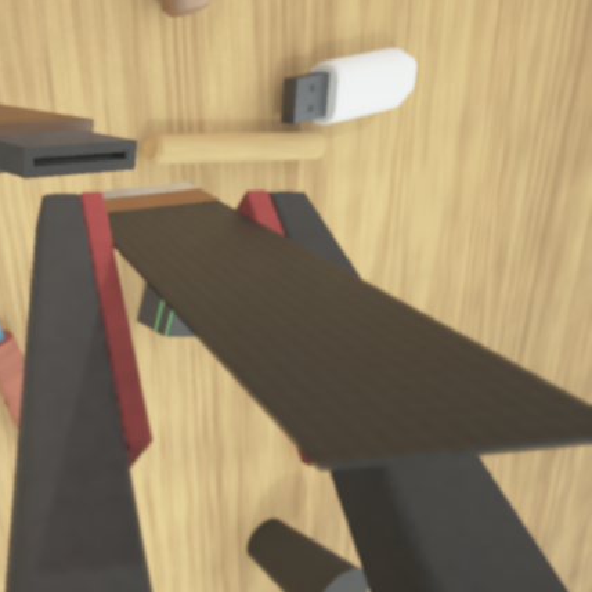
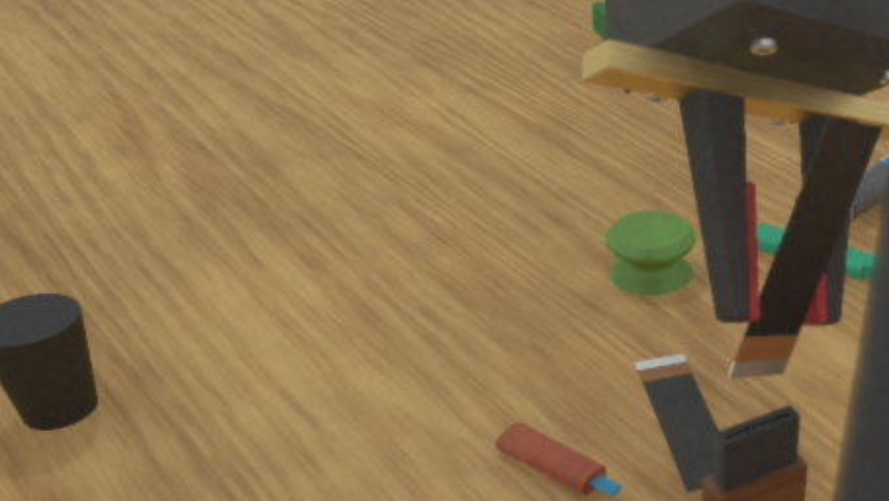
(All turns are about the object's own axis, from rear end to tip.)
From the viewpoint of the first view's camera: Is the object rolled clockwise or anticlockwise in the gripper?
Anticlockwise

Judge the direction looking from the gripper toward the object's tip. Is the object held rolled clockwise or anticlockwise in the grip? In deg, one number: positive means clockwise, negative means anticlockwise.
-6

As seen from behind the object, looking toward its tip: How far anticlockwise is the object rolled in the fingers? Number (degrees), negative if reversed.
6
